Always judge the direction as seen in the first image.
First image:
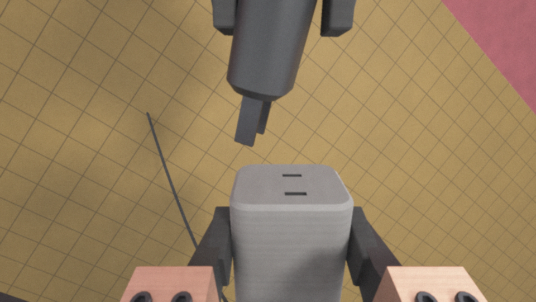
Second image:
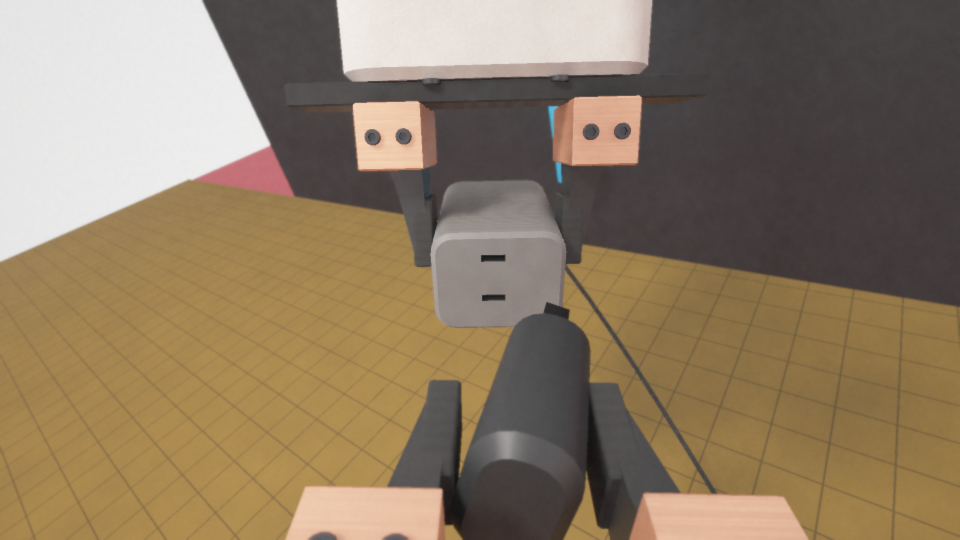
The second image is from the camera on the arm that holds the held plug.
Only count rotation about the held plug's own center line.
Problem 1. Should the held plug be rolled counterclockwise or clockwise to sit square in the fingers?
Counterclockwise

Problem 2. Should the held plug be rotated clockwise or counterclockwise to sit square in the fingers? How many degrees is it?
Counterclockwise, 13°
